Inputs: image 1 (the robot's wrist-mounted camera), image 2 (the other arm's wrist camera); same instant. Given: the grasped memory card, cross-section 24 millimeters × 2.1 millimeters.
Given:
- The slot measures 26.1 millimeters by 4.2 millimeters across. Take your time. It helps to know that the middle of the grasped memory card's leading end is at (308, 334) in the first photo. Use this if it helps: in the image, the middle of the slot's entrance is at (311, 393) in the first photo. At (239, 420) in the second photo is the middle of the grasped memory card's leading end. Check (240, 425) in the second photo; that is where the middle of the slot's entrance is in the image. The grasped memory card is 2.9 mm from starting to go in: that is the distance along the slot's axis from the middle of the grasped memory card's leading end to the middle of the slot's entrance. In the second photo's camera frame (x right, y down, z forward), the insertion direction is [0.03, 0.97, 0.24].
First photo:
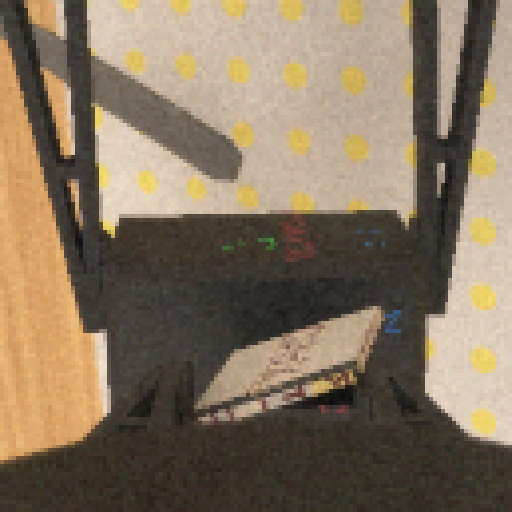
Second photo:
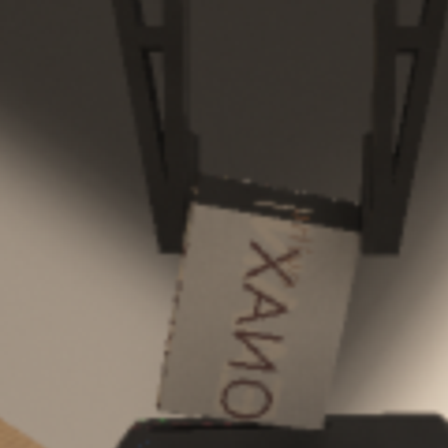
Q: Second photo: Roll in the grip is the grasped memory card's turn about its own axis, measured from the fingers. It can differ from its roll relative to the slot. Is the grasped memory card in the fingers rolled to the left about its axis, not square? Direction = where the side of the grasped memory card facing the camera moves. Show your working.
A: Across its leading end, its midline runs from (157, 410) to (318, 429)
Square in the fingers, that would run from (155, 403) to (324, 436)
So it's rolled about 21° to the right
So: no

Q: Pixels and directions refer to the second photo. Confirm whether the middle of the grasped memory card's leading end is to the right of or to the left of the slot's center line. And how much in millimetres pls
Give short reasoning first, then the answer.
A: Leading end at (239, 420), slot at (240, 425)
Gap along the axis ≈ 2.9 mm
Pushed straight in, it lands at (240, 440)
Its miss has a component of 0.1 px to the right
Scale that way ≈ 6.95 px/mm
Offset = 0.1 / 6.95 = 0.0 mm
So: 0.0 mm

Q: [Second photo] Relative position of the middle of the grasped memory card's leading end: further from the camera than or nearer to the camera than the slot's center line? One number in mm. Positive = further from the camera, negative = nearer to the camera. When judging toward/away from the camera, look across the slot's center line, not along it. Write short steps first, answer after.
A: The second photo: leading end at (239, 420), slot at (240, 425)
The first photo: leading end at (308, 334), slot at (311, 393)
Let g be the gap along the axis, d the offset away from the second photo's camera, and s the offset to the right in the second photo
s ≈ 0.0 mm
In the second photo it looks 0.8 mm out along the axis: 0.98 g + 0.2 d = 0.8
In the first photo it looks -9.0 mm out along the axis: 0.33 g + 0.94 d - 0.12 s = -9.0
Solving: g = 3.0 mm, d = -10.6 mm
So: -10.6

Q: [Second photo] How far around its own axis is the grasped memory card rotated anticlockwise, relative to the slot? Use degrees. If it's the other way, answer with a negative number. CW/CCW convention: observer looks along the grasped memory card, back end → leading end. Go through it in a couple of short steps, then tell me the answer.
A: Across its leading end, its midline runs from (157, 410) to (318, 429)
Matched to the slot, that would run from (155, 403) to (324, 436)
So it's rolled about 21° anticlockwise
So: 21

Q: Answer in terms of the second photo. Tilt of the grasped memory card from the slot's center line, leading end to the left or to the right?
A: left

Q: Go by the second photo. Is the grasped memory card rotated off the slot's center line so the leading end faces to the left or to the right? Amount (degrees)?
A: left, 13°
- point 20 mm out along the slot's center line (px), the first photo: (321, 439)
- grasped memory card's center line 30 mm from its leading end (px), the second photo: (281, 204)
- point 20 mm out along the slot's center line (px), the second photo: (234, 289)
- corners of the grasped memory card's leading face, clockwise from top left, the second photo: (155, 408), (316, 427), (321, 431), (158, 412)
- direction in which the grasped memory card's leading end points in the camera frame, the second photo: [-0.19, 0.95, 0.25]
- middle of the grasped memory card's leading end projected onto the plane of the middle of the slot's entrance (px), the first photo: (306, 329)

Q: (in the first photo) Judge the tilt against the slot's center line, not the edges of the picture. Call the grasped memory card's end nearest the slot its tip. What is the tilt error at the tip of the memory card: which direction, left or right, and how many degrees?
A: Right, 12°

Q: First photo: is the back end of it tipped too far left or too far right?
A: left
